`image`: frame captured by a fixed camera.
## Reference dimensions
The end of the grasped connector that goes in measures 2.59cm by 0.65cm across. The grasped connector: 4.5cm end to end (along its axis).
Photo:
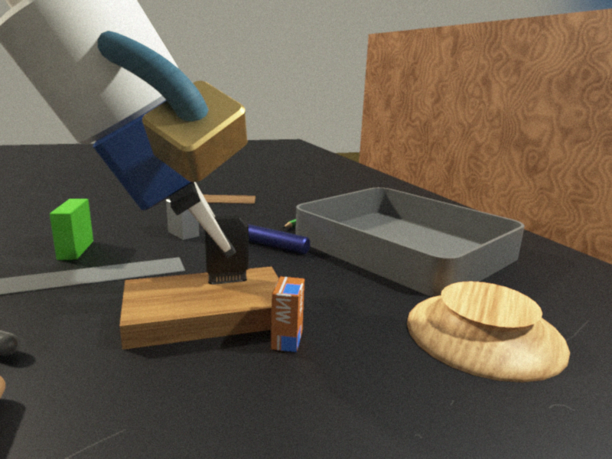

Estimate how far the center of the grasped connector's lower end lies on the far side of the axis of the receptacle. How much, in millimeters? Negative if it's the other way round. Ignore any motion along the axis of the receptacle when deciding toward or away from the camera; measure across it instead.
0
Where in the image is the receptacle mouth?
(227, 280)
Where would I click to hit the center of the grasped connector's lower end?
(227, 279)
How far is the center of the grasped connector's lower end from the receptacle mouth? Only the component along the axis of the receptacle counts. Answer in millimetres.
1 mm
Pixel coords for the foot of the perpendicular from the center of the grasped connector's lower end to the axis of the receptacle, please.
(227, 279)
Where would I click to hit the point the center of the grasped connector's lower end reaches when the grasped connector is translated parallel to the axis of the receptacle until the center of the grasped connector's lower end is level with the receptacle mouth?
(227, 280)
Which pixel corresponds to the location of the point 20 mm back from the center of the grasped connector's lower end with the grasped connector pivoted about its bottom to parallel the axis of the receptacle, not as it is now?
(227, 252)
